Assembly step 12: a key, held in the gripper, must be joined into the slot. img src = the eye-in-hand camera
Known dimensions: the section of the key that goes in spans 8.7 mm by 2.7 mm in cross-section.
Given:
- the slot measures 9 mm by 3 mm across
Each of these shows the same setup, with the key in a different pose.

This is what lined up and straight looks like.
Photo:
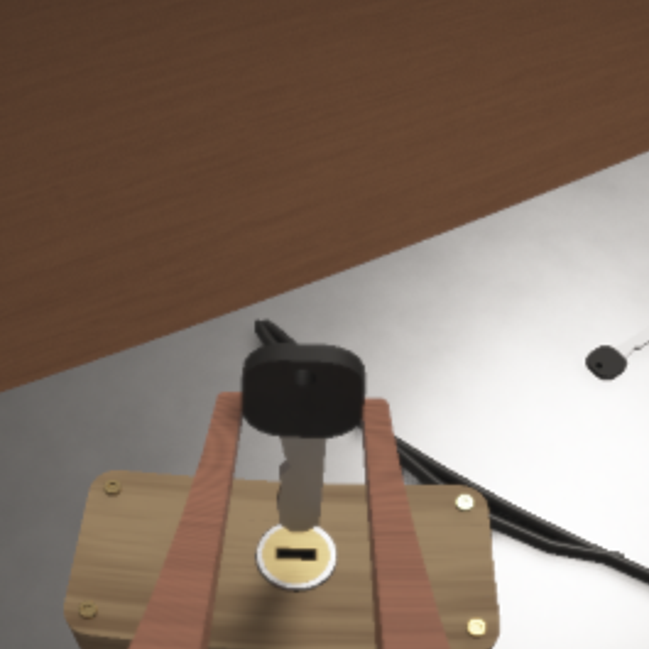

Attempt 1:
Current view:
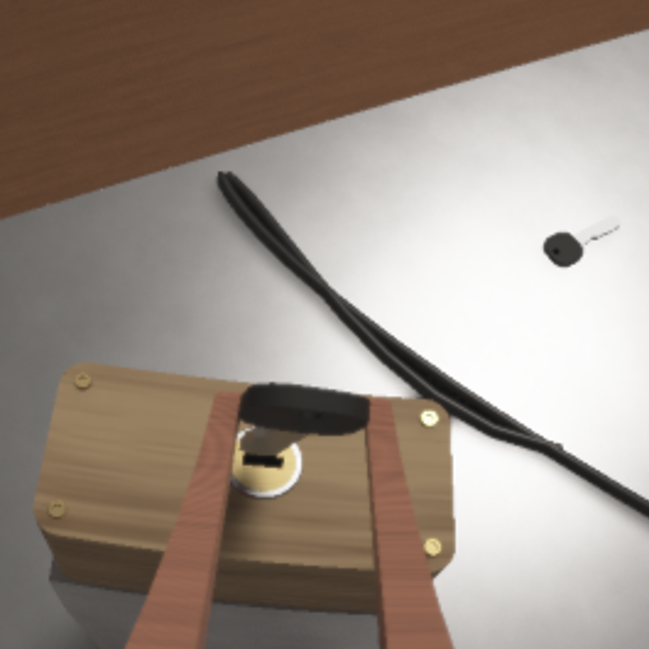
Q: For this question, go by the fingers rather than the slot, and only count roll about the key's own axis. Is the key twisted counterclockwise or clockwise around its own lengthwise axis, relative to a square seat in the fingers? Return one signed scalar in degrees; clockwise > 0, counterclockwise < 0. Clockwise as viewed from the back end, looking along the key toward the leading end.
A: 3

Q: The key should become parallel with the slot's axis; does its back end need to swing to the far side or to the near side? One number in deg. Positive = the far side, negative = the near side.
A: 14

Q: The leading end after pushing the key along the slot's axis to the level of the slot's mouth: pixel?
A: (252, 458)

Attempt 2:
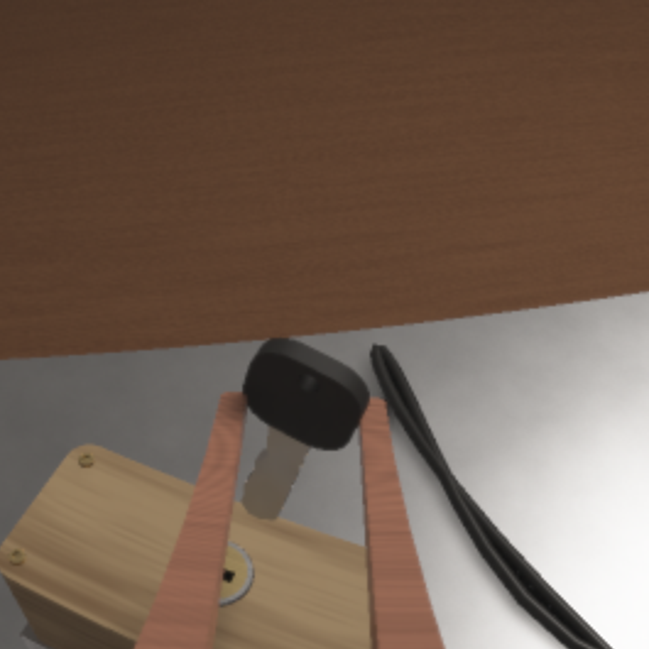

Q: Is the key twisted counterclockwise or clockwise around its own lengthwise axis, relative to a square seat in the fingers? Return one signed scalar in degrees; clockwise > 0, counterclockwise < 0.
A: 23

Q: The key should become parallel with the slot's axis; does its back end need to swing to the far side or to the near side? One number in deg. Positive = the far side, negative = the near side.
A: 6

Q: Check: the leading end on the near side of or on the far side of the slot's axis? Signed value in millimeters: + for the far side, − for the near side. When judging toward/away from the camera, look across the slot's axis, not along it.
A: 2.2

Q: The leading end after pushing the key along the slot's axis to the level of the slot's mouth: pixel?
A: (258, 560)

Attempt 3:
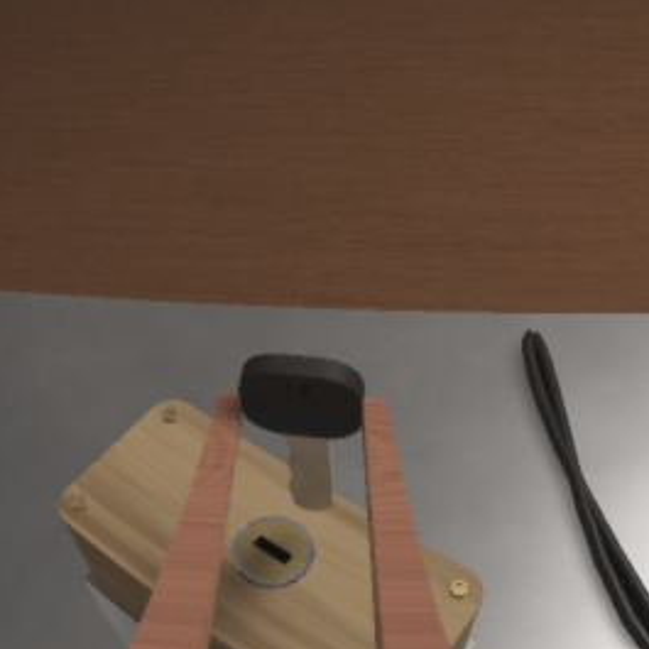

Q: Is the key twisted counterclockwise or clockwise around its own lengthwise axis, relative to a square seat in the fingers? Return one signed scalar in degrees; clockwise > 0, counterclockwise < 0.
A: 7

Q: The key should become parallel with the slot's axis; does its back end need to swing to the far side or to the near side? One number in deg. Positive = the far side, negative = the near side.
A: 5

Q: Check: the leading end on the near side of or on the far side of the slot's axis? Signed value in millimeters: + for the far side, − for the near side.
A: 4.5

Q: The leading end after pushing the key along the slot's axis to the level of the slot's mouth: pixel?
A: (314, 527)

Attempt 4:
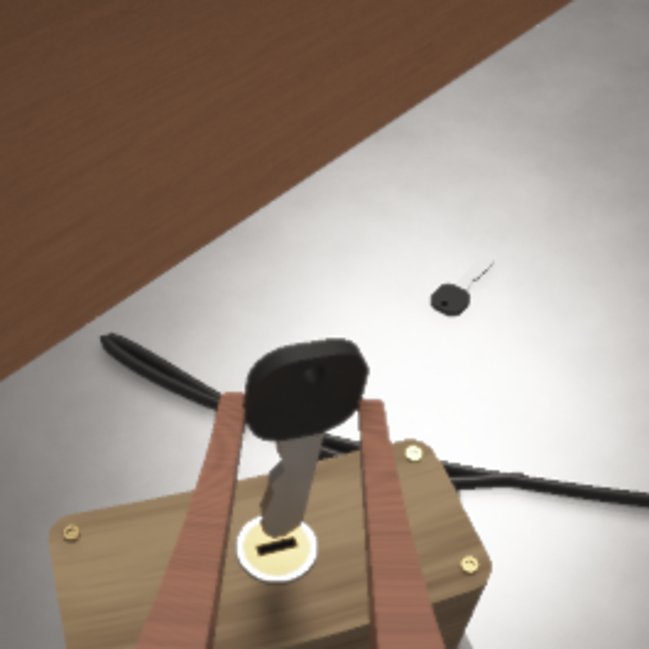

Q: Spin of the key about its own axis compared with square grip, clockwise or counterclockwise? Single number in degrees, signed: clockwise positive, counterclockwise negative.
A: -21

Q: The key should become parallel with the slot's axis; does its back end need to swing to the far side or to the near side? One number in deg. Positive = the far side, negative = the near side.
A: -3

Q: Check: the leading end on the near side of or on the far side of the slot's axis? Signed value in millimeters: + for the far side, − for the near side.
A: -2.5

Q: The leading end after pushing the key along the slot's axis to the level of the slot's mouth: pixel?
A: (277, 556)

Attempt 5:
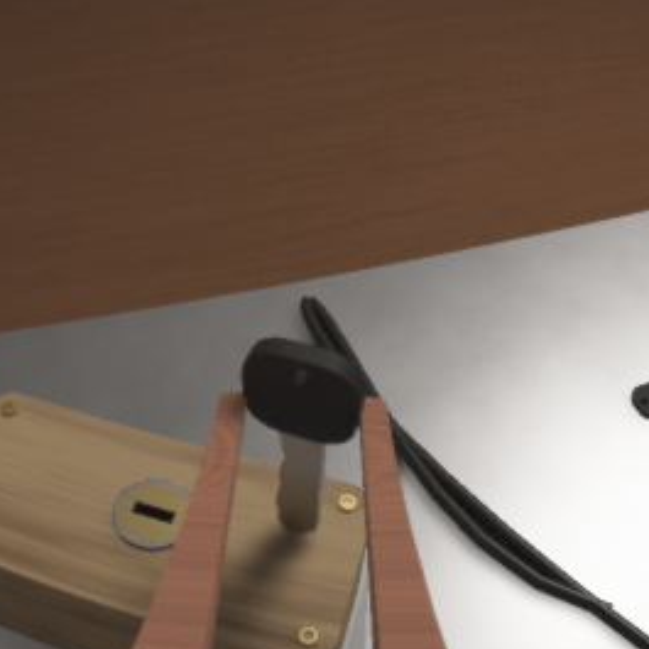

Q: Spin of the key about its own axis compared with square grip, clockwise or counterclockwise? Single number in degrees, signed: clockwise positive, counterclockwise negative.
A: 18

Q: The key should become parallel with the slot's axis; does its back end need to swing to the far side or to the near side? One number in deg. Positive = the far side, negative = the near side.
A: -1

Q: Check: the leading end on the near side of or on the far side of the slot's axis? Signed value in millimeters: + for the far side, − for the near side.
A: -6.2

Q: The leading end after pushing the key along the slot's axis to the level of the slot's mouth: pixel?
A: (297, 527)

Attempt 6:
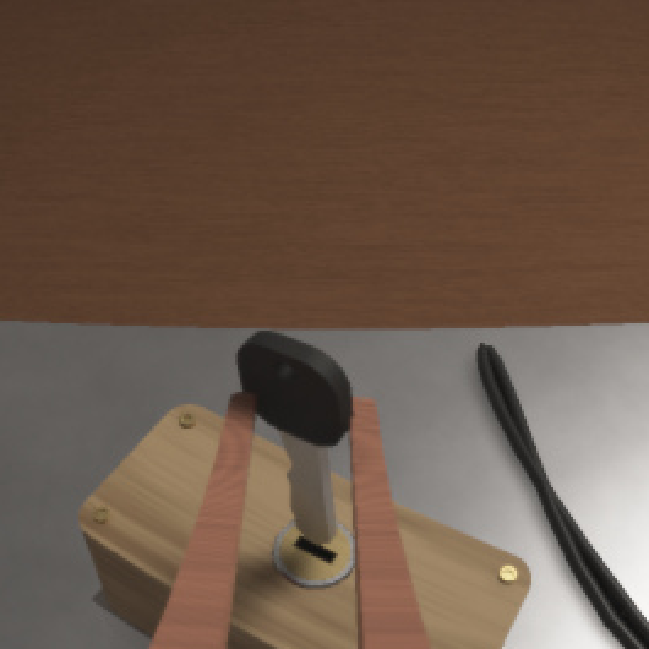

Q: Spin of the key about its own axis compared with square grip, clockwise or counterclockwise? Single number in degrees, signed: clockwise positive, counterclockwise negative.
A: 32

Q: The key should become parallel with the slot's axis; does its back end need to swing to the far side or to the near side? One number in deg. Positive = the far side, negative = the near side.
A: -4

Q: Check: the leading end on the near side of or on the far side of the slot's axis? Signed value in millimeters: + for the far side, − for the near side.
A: 0.0

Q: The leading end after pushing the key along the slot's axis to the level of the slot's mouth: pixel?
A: (315, 549)

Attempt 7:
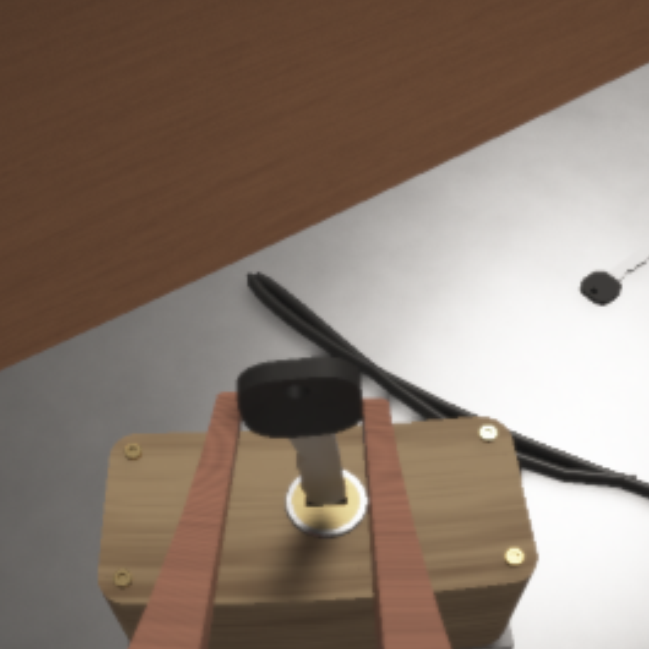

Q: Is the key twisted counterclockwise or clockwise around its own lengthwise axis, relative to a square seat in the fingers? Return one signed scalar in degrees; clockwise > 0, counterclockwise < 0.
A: -5

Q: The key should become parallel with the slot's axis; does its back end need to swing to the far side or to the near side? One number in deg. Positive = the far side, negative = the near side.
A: 7

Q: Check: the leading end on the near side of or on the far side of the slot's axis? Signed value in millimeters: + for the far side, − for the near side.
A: -1.7

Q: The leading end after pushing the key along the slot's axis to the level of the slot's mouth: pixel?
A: (326, 507)
